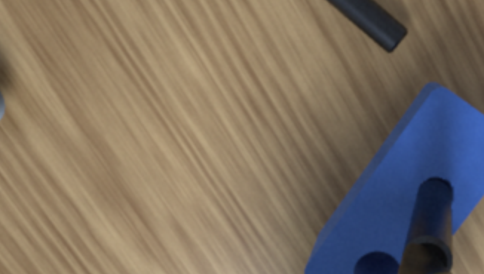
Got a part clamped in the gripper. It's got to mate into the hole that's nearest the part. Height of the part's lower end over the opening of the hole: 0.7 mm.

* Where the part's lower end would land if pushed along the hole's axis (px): (433, 195)

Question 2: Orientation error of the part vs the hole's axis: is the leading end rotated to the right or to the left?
Right

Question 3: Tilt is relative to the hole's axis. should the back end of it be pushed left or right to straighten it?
right

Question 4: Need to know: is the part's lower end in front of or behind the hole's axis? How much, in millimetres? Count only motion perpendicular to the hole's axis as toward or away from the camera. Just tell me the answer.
0.1 mm behind
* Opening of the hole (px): (436, 194)

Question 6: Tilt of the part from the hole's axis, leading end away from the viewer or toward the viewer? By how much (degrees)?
3.3° away
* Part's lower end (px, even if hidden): (434, 196)

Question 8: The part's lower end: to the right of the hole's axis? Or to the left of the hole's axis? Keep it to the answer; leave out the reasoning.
Left
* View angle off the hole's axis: 17.1°
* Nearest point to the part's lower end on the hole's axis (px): (436, 195)
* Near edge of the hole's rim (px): (431, 178)
